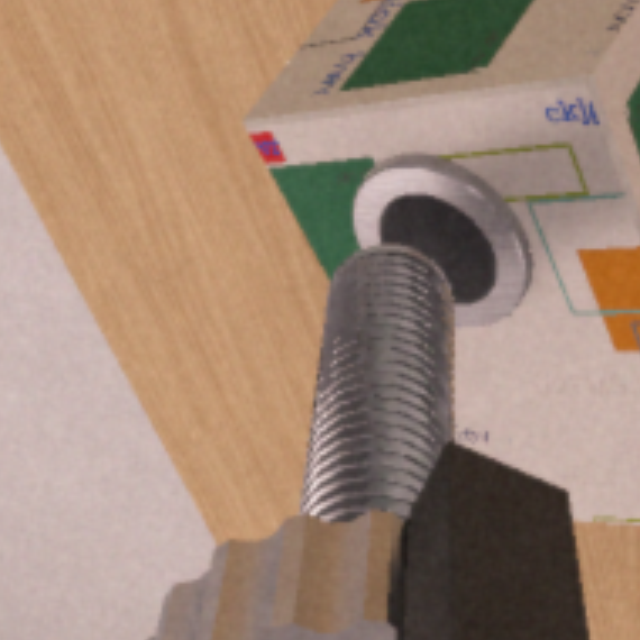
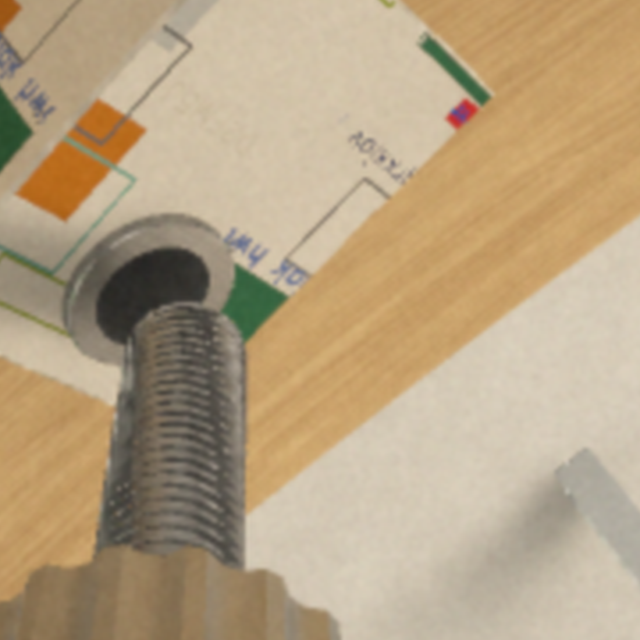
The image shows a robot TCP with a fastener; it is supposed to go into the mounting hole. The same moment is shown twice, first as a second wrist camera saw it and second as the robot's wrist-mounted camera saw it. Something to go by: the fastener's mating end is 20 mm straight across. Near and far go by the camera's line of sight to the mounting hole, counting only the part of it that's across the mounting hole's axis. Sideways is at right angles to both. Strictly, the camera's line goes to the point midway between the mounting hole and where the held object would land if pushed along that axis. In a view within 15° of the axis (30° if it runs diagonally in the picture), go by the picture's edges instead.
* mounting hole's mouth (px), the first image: (437, 250)
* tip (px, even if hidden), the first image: (390, 303)
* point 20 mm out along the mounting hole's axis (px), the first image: (380, 337)
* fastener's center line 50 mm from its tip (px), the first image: (379, 483)
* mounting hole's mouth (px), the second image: (153, 297)
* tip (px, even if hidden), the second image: (186, 354)
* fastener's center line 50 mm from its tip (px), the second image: (172, 518)
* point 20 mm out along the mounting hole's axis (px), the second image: (204, 370)
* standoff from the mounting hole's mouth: 14 mm
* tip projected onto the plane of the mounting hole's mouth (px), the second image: (151, 304)
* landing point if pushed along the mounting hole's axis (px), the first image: (430, 244)
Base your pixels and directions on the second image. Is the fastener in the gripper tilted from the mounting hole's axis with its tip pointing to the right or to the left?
right
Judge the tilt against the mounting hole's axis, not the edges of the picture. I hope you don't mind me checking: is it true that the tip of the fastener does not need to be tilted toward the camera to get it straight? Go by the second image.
No
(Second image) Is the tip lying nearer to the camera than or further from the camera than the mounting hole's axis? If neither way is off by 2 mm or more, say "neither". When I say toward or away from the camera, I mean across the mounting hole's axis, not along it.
neither
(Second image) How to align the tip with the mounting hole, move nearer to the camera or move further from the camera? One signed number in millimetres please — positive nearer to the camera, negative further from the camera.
1
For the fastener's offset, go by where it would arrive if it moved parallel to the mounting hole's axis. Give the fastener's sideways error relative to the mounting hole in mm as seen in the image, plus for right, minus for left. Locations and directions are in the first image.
-1 mm
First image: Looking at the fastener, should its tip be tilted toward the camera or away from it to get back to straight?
toward
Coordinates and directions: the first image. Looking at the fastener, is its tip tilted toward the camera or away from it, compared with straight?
away
